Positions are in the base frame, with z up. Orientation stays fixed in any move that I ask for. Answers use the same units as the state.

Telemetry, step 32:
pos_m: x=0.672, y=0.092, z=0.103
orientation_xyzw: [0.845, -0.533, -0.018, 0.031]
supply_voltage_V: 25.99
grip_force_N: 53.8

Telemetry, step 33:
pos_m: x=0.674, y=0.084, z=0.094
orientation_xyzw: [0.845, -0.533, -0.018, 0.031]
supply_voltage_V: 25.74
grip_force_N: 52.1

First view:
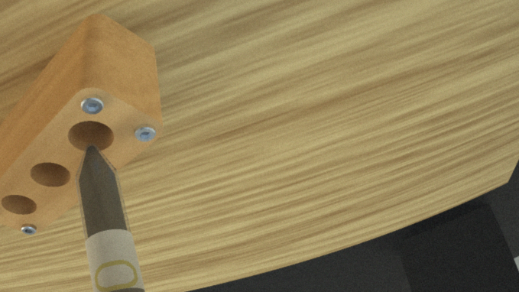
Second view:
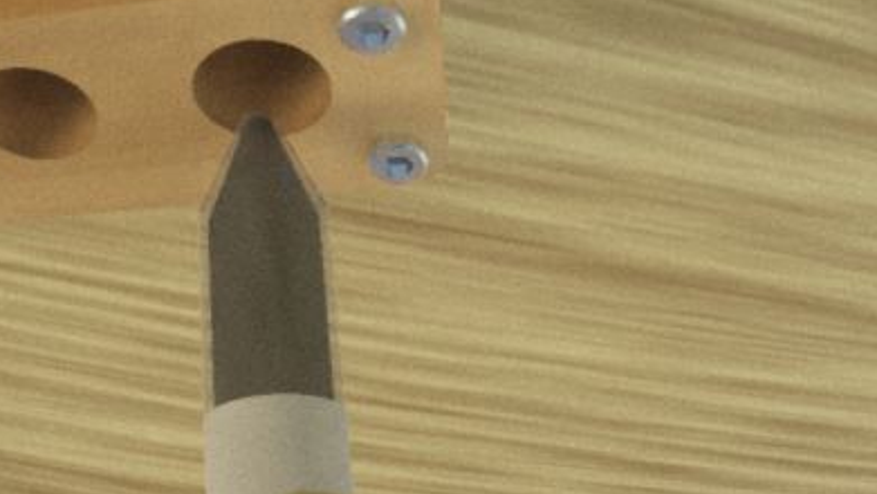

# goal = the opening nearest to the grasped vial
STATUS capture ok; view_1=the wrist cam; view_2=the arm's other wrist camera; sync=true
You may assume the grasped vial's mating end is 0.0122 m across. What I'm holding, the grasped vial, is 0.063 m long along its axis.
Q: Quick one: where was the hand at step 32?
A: x=0.672, y=0.092, z=0.103

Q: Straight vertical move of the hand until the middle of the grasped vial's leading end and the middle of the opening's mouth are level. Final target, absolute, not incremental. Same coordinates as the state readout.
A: x=0.674, y=0.084, z=0.091

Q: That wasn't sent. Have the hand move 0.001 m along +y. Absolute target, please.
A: x=0.674, y=0.085, z=0.094
